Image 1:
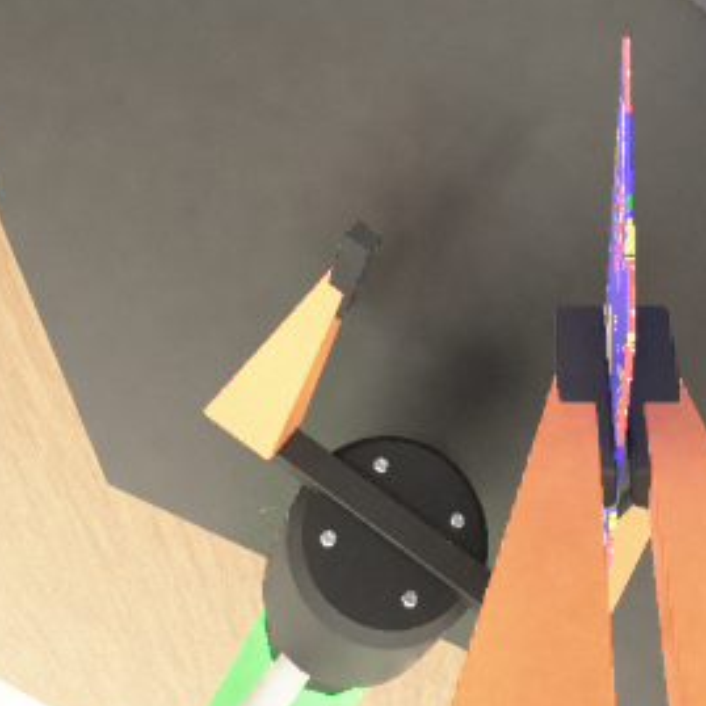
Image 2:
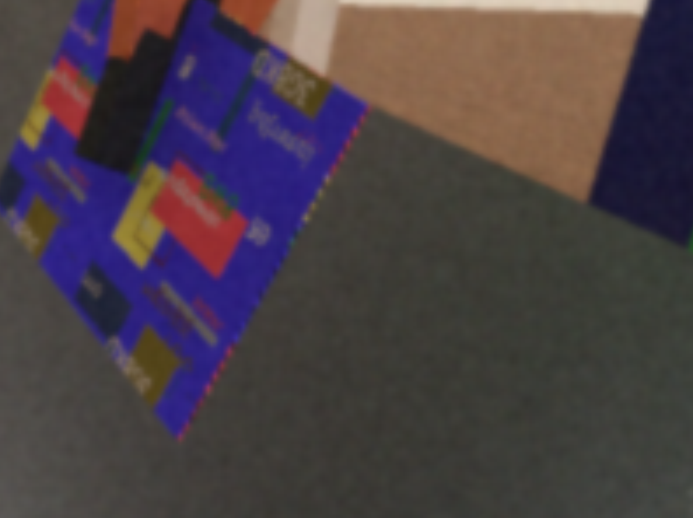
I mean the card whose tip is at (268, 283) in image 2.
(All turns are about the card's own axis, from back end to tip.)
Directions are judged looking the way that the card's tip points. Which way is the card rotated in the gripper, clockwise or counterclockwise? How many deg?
3° clockwise

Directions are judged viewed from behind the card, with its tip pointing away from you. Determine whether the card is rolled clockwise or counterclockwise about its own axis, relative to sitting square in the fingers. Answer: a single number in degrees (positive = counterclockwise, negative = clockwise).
-3

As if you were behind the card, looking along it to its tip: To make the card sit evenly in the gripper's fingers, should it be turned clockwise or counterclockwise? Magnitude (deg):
3° counterclockwise

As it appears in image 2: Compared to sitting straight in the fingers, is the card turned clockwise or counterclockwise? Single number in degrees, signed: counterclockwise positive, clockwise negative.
3
